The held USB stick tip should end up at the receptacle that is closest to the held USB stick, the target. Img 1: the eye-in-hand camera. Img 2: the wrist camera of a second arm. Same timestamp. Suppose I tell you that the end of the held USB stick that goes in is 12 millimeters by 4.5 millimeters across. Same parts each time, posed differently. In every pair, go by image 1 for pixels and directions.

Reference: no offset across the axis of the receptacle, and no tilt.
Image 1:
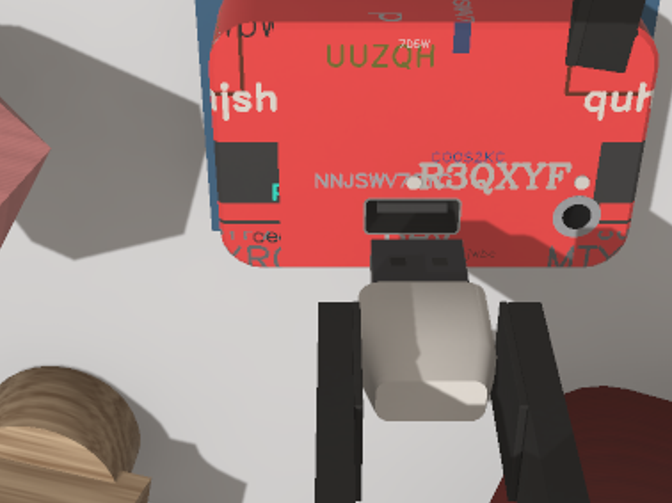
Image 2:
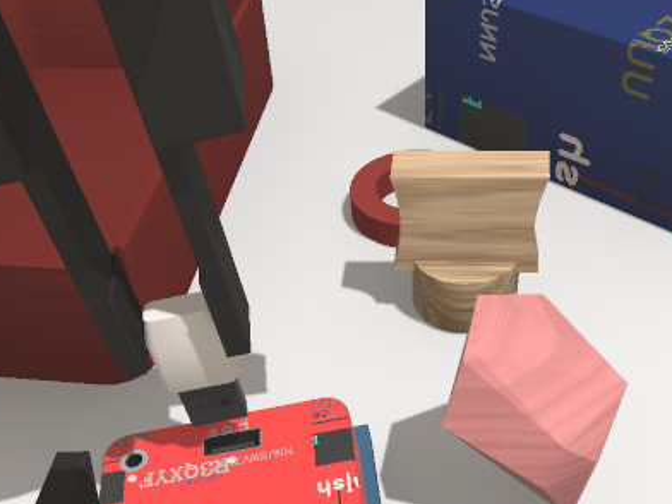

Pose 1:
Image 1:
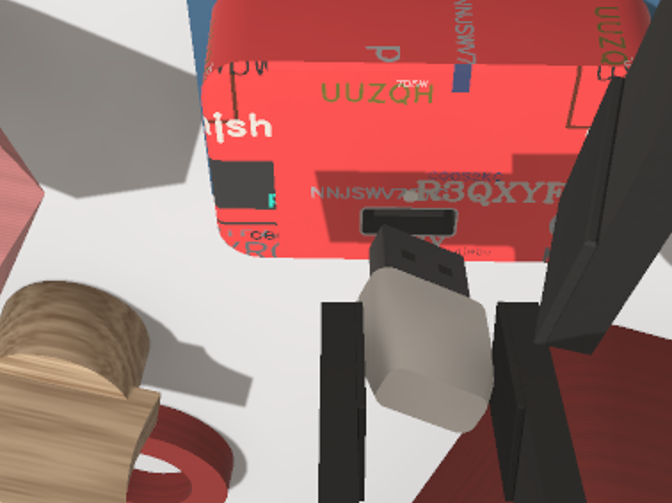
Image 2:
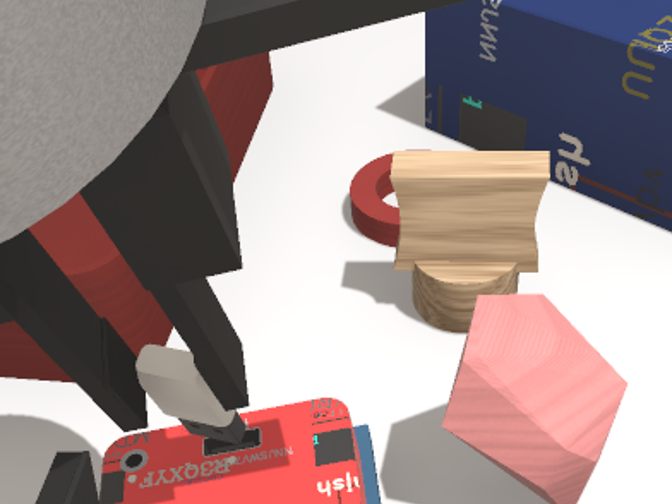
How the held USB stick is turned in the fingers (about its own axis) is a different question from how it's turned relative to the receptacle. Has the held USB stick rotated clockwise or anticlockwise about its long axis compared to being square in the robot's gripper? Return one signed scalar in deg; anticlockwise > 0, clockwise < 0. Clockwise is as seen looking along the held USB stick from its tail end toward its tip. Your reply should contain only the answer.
-25
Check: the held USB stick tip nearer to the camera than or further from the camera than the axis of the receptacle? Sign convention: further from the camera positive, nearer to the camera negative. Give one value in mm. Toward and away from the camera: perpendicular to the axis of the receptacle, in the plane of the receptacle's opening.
-3.4
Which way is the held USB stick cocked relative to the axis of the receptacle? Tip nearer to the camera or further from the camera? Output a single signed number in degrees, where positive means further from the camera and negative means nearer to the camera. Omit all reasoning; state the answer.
17
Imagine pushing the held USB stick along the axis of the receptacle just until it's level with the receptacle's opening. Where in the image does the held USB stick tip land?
[415, 205]
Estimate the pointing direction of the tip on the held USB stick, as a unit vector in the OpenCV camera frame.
[0.00, -0.61, 0.79]

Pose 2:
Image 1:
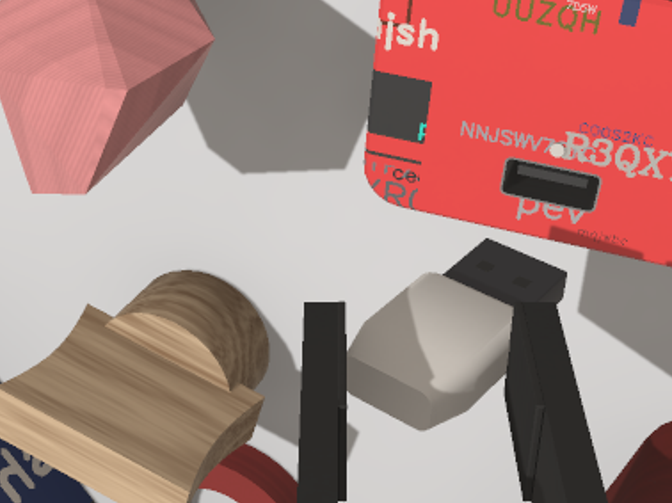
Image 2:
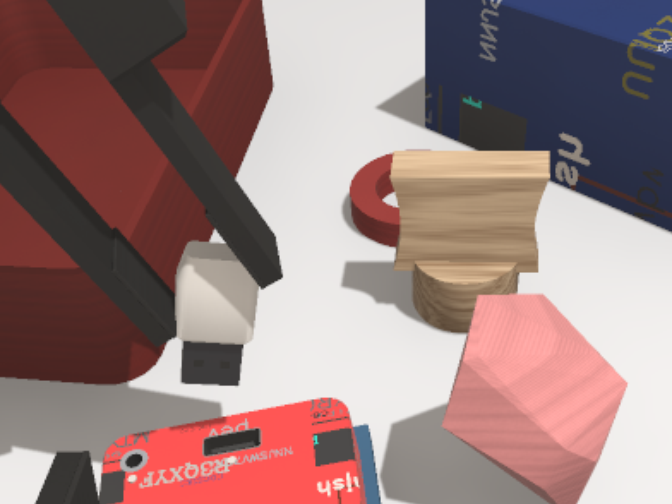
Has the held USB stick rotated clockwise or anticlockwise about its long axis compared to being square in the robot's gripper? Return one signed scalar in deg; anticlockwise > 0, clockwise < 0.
-1
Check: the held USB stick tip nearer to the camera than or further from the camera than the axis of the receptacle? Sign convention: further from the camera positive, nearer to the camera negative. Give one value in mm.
3.6
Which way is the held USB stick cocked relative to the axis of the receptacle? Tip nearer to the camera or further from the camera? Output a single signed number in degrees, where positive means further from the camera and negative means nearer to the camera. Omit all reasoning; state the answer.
-7
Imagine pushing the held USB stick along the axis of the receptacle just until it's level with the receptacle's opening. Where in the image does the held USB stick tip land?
[545, 207]
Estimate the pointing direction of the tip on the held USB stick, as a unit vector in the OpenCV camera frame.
[0.61, -0.51, 0.61]

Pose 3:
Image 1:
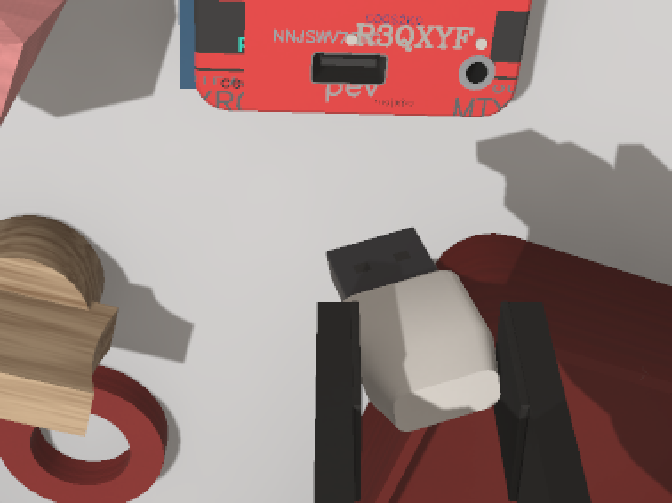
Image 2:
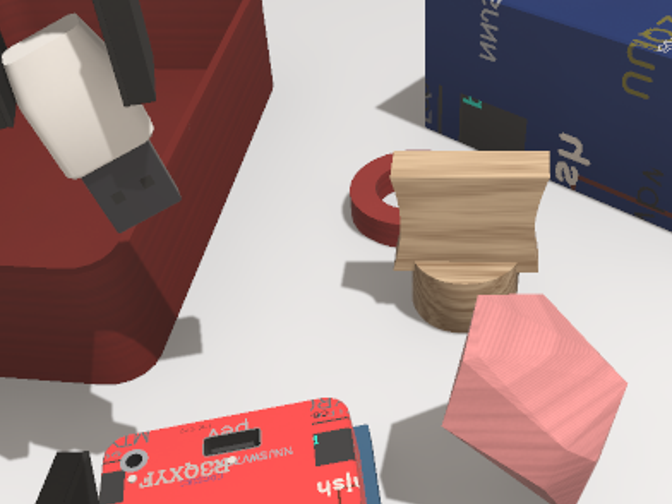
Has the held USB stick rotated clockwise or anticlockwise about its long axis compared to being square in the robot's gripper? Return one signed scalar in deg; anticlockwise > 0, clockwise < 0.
9
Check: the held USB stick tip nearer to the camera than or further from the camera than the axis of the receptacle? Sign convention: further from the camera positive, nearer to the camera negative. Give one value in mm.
-3.0
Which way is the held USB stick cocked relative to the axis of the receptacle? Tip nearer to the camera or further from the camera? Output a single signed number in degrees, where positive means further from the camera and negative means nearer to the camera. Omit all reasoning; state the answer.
-3
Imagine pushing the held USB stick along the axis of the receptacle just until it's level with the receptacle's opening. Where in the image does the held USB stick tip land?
[333, 55]
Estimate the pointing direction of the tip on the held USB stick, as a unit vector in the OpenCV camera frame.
[-0.25, -0.61, 0.75]
